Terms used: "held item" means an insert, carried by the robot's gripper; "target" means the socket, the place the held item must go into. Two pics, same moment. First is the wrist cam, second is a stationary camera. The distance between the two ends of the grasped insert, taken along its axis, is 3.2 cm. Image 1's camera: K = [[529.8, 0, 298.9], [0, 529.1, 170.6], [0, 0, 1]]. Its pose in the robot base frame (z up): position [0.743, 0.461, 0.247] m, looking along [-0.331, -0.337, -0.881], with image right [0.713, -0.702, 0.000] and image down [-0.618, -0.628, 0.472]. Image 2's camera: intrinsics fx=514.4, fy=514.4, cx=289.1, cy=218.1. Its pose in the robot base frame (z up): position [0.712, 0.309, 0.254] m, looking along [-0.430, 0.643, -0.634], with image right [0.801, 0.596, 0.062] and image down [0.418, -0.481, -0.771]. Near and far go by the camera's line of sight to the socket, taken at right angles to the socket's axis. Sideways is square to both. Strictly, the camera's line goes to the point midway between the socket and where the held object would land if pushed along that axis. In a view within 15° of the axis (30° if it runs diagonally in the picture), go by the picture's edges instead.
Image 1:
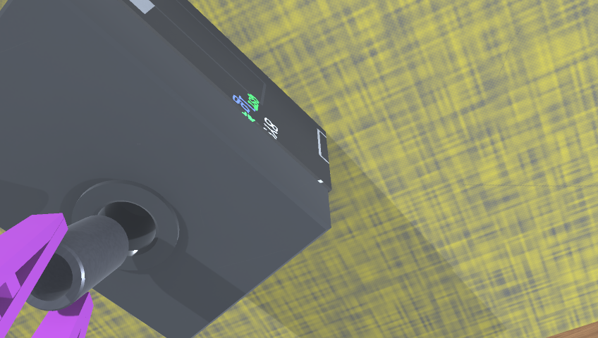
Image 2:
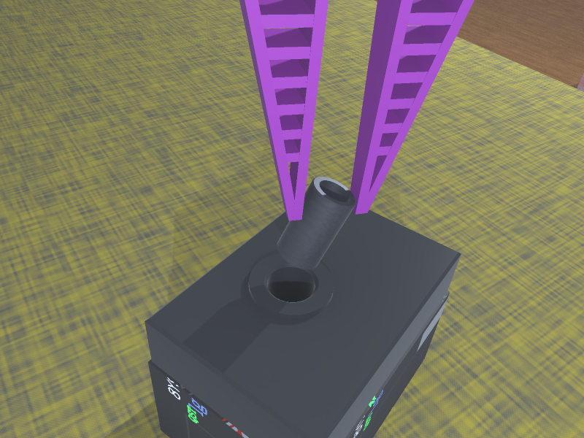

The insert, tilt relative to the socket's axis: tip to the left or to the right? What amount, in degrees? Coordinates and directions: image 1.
13° right
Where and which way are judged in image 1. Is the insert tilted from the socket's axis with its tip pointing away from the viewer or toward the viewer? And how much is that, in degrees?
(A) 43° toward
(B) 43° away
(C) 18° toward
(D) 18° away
D
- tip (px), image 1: (99, 244)
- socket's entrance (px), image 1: (125, 228)
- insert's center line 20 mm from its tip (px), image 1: (69, 262)
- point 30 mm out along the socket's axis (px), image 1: (93, 290)
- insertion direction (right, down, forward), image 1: [0.00, -0.47, 0.88]
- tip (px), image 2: (297, 253)
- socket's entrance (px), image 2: (291, 281)
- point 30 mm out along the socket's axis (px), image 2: (296, 225)
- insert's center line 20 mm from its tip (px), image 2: (320, 215)
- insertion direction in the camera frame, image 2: [-0.06, 0.77, 0.63]
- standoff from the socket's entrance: 11.9 mm
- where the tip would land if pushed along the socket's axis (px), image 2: (295, 274)
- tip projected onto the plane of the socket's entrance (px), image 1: (111, 222)
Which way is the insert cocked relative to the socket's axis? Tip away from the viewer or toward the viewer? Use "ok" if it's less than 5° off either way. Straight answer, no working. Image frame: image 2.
toward
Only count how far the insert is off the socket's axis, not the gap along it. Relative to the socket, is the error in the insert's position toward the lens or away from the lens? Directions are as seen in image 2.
Away from the lens
